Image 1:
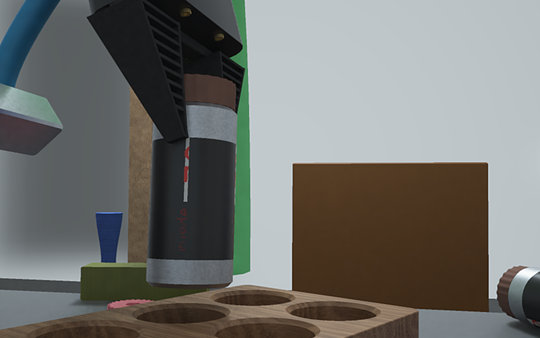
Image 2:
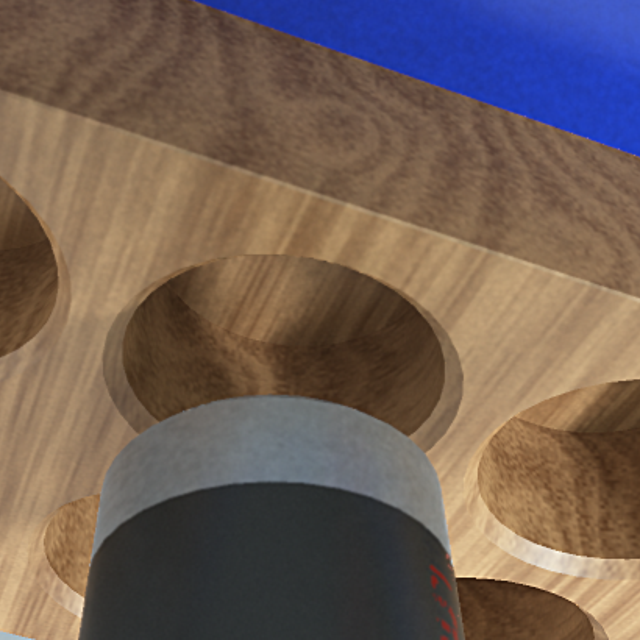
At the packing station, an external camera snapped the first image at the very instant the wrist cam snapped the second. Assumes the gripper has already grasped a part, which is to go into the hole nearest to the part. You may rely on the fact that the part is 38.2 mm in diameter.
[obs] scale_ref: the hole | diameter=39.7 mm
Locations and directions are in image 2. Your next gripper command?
Tilt the part's back end 5° left, pivoting on its leading end. Shift the part 3.9 mm toward the camera. Then slide it straight in.
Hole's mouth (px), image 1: [181, 312]
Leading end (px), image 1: [189, 285]
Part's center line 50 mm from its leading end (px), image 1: [193, 173]
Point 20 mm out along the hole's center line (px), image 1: [182, 267]
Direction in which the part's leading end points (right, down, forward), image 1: [-0.02, 0.99, -0.11]
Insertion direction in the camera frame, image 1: [-0.01, 1.00, -0.03]
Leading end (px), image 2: [271, 491]
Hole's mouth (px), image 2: [280, 385]
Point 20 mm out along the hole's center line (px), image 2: [266, 534]
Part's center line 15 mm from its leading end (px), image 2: [271, 619]
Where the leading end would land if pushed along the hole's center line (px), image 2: [279, 405]
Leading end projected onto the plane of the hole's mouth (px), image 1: [189, 313]
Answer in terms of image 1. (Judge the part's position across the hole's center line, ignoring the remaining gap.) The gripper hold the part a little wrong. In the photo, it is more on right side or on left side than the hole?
Right side
